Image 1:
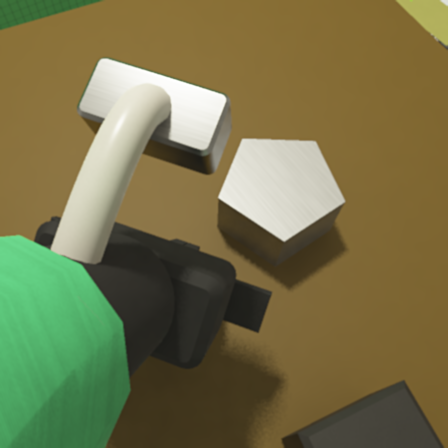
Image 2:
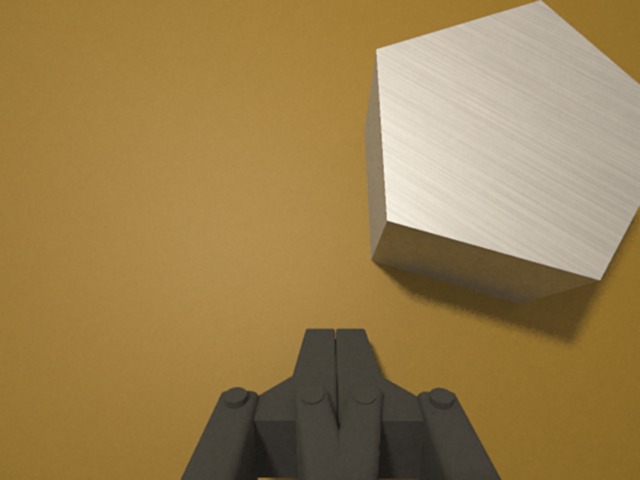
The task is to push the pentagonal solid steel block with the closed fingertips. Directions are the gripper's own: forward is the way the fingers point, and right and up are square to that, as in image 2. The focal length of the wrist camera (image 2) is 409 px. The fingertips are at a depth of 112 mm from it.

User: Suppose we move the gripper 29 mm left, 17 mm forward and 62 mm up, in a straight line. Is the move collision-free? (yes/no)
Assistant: yes
